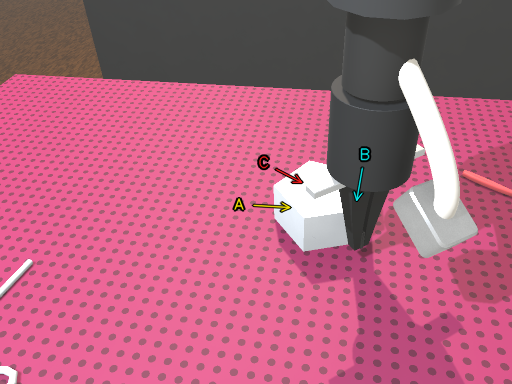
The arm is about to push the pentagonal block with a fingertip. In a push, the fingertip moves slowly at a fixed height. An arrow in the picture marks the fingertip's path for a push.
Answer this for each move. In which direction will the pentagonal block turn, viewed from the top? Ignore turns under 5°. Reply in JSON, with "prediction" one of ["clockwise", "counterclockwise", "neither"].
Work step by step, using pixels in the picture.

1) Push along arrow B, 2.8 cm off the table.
Center of mass: [321, 204]
Path: [362, 168] to [356, 200]
Looking along the push, its line passes 3.0 cm left of the center of mass.
Pushing on the left turns it clockwise.
Answer: {"prediction": "clockwise"}
